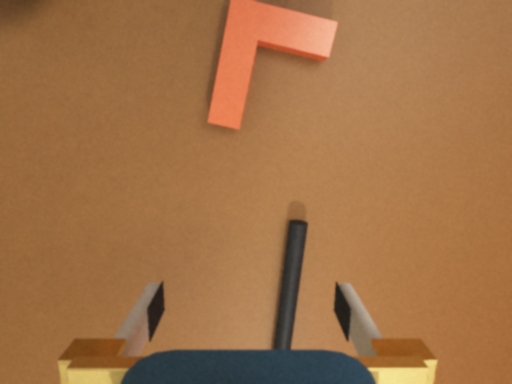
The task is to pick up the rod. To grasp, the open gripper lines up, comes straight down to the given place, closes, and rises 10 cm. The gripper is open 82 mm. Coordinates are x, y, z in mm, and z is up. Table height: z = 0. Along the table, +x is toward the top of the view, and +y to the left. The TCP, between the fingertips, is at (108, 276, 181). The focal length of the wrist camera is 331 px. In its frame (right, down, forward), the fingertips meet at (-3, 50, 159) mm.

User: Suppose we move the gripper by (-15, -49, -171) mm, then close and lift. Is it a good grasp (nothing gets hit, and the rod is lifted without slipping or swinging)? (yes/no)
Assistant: yes

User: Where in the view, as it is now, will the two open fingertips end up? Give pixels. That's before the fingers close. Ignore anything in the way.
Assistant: (258, 218) and (340, 219)

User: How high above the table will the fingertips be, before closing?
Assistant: 10 mm
